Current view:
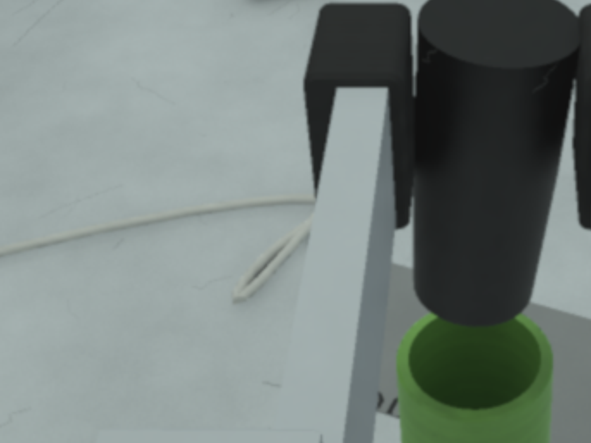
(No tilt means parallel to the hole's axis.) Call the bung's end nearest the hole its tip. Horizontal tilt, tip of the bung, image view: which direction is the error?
Left

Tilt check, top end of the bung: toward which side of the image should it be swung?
Left

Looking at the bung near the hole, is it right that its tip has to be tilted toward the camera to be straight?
No

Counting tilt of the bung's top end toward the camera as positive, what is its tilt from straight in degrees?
-2°

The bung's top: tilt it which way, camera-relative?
Toward the camera.
